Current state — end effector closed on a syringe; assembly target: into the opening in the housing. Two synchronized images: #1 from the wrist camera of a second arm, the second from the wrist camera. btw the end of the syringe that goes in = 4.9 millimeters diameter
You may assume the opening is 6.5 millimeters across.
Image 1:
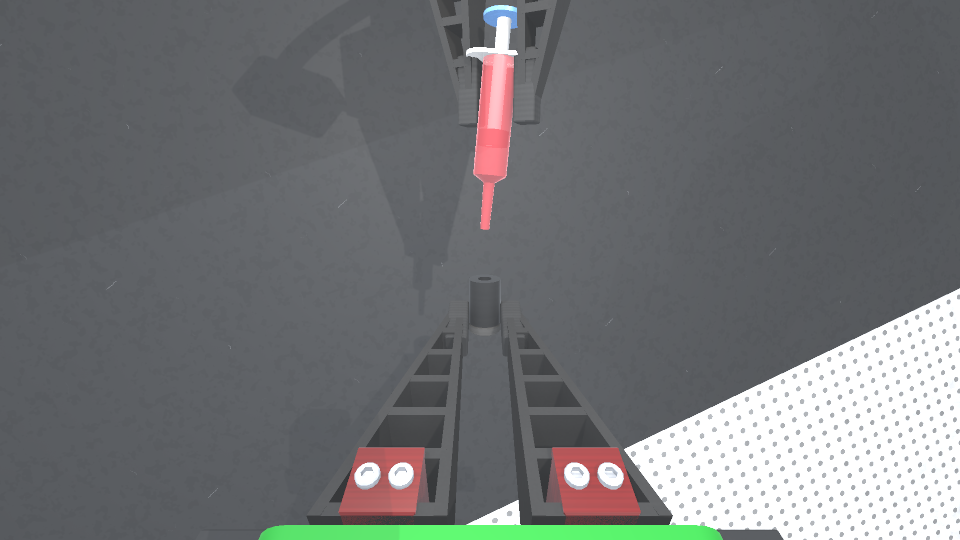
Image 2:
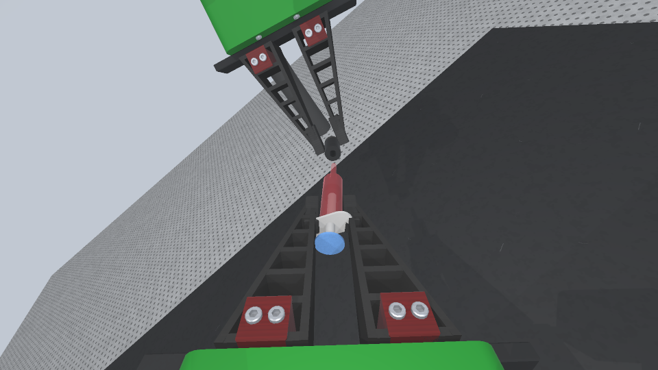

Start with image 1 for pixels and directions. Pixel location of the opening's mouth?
(484, 278)
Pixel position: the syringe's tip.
(484, 229)
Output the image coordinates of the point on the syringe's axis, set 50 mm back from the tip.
(495, 109)
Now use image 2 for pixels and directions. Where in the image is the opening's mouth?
(332, 153)
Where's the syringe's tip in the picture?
(333, 164)
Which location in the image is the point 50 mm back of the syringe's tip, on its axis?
(331, 203)
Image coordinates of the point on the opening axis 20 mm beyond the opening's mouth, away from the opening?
(333, 163)
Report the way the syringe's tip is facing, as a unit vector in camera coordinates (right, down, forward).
[0.04, -0.58, 0.81]
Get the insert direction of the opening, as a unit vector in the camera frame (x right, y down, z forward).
[-0.02, -0.51, 0.86]
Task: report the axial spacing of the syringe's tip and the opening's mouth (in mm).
23 mm
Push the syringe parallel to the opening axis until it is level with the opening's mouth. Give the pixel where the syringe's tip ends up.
(332, 153)
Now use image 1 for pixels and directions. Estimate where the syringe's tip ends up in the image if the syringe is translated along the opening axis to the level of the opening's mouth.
(484, 278)
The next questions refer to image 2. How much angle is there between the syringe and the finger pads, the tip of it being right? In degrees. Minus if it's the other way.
4
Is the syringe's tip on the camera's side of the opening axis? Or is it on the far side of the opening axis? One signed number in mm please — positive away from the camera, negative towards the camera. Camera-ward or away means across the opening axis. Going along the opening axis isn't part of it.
0
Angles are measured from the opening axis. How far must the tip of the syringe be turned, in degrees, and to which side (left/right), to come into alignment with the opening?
4 degrees, left
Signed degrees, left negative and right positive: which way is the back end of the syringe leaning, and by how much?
-4°
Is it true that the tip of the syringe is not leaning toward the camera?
No
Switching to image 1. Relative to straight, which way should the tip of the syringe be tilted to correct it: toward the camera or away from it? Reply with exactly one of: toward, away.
away
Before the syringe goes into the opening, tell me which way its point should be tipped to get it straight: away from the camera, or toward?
Away
